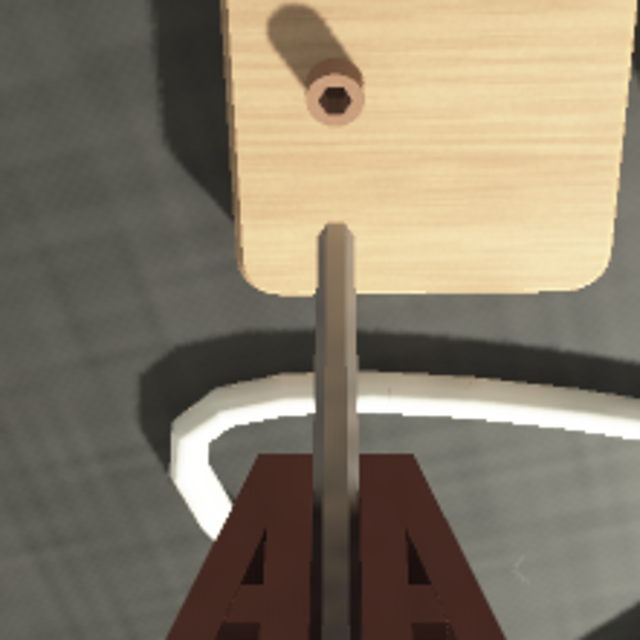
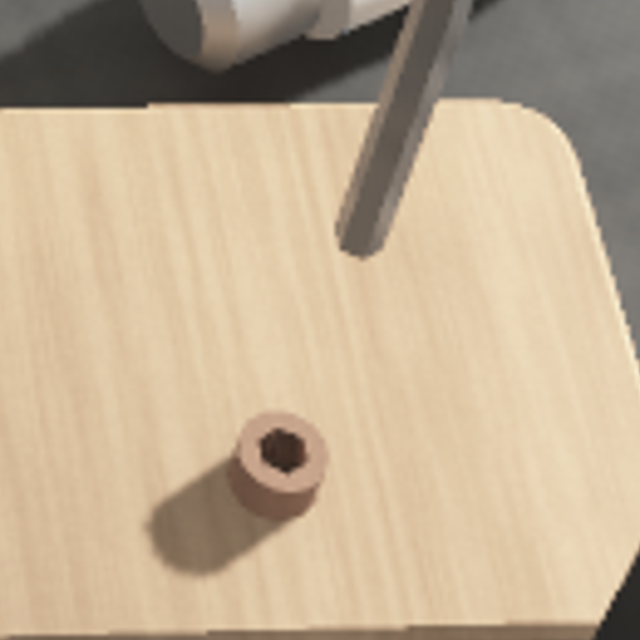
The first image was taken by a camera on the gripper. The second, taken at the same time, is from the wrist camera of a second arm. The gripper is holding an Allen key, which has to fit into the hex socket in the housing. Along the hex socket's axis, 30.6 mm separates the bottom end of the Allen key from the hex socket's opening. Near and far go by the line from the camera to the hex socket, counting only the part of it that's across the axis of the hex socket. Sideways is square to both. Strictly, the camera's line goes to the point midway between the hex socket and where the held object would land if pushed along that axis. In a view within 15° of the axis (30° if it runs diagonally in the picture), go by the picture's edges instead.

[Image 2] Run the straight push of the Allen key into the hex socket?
Yes. It's lined up and straight, so slide it straight in.
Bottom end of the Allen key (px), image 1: (335, 235)
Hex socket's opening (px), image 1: (335, 101)
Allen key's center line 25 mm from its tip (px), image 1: (335, 389)
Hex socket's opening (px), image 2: (283, 450)
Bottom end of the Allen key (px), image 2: (357, 240)
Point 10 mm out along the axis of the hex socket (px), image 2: (306, 386)
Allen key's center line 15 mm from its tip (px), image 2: (398, 124)
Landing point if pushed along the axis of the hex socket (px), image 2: (283, 449)
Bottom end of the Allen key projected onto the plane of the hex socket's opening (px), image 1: (335, 101)
